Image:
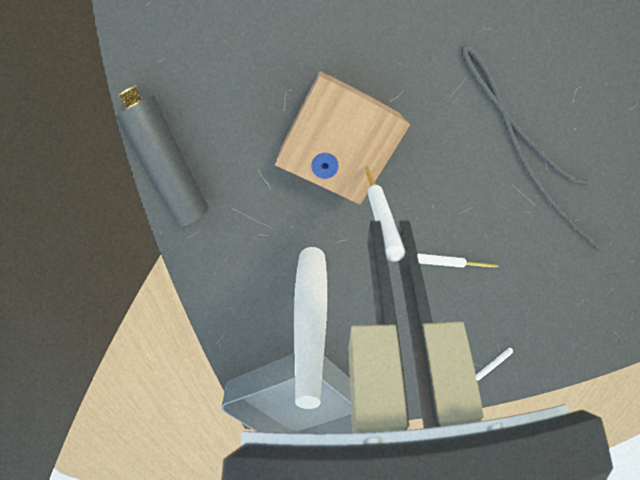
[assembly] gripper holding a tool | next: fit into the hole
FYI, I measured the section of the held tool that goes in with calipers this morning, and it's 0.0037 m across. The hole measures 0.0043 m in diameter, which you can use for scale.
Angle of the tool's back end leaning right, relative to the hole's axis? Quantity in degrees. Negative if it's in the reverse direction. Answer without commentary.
0

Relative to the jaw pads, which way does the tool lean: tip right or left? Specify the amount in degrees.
0°

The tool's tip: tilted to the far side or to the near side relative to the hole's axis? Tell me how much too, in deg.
0°
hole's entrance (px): (325, 166)
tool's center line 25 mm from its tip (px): (371, 181)
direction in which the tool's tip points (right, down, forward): [0.00, -0.53, 0.85]
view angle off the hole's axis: 21°
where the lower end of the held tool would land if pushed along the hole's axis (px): (366, 165)
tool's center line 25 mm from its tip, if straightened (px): (371, 181)
